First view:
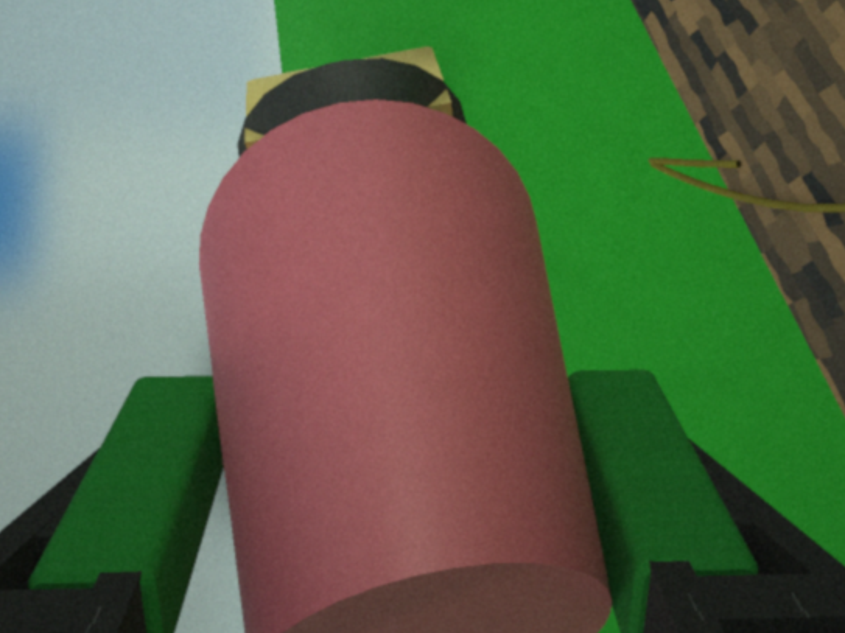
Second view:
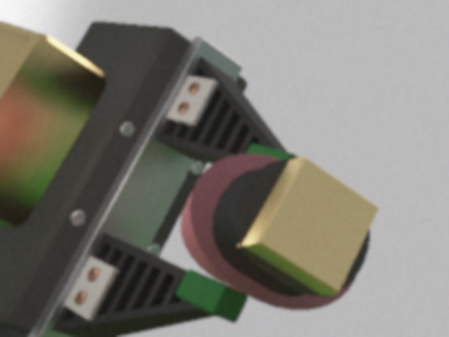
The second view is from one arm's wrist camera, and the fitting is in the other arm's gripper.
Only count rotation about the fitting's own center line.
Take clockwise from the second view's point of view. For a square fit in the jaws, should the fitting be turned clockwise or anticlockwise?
anticlockwise

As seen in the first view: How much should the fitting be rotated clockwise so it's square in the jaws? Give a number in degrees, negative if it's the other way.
6

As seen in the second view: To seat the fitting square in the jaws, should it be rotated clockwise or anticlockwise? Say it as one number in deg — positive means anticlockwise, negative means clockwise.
6
